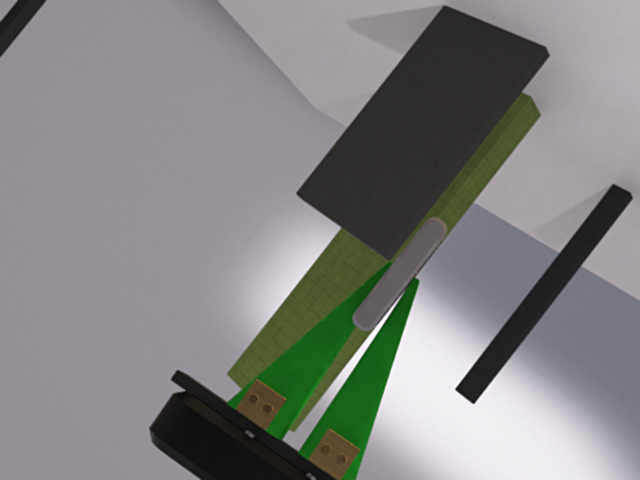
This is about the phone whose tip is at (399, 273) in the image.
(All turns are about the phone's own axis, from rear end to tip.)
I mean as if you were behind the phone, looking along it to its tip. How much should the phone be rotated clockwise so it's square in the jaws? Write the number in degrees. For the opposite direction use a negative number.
5
